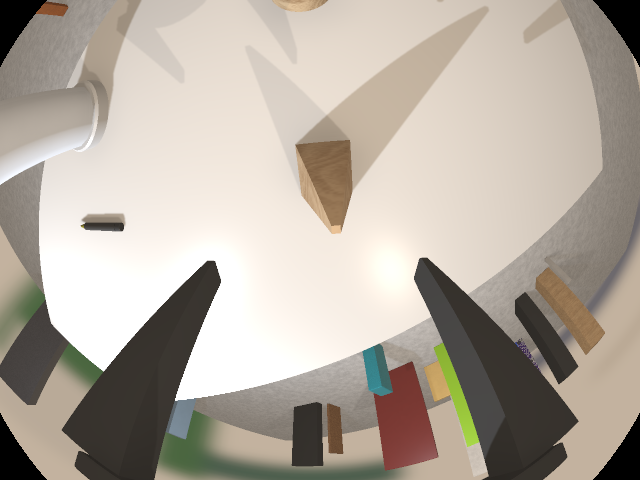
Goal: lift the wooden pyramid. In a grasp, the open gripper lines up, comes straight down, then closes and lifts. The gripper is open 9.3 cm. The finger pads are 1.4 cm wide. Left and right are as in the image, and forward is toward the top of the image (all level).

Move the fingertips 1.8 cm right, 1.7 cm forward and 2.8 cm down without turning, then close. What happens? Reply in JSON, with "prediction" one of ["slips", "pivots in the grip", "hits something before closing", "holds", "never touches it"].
{"prediction": "holds"}

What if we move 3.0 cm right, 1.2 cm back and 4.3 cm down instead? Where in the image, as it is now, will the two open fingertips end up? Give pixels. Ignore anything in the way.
(290, 244) and (428, 242)

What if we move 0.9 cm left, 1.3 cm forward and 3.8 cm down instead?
(222, 213) and (382, 210)
